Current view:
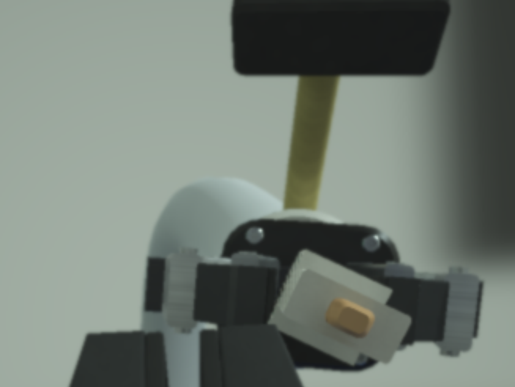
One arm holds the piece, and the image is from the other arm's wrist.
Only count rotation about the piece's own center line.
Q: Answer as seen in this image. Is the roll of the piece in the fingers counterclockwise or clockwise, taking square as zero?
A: Clockwise
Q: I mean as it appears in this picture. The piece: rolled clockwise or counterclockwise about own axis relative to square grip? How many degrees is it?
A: 21 degrees clockwise
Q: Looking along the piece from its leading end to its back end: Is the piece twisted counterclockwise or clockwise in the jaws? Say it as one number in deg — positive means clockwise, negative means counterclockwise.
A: 21
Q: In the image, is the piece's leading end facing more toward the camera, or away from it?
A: Toward
